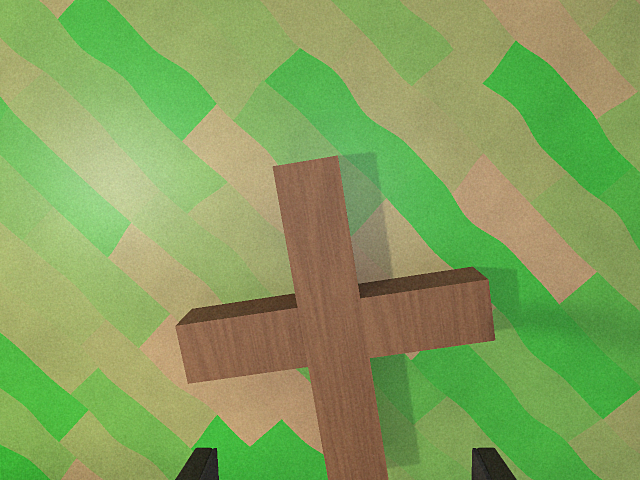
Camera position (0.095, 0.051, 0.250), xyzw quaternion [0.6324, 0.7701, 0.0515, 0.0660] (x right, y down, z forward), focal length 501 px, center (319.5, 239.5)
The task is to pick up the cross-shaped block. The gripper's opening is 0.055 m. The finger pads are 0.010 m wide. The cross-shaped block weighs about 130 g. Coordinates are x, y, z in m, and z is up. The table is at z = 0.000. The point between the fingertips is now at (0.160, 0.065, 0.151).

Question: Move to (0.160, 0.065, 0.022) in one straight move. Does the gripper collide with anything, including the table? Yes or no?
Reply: Yes

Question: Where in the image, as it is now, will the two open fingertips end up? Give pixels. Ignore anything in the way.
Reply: (282, 301) and (399, 300)
